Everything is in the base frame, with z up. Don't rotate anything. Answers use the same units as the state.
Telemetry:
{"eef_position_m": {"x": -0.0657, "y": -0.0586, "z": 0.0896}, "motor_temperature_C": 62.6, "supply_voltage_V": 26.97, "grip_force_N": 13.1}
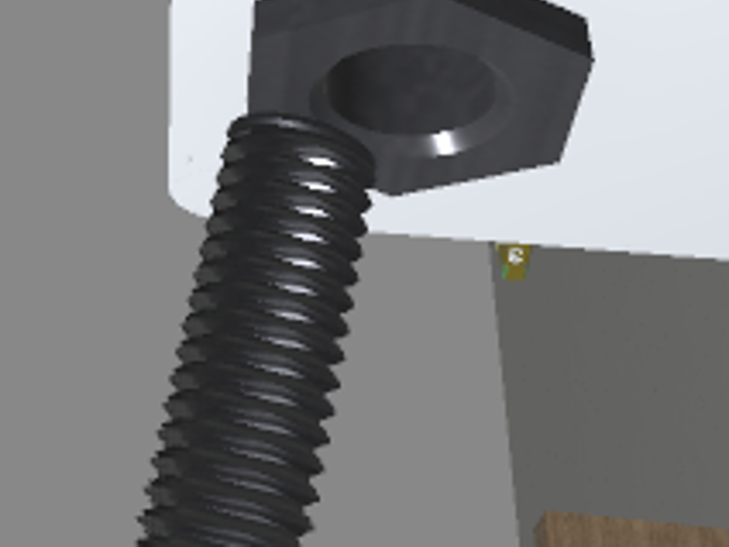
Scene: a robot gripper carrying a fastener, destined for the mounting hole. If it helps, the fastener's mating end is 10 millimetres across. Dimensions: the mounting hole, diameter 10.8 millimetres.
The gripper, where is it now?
{"x": -0.0657, "y": -0.0586, "z": 0.0896}
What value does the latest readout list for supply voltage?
26.97 V
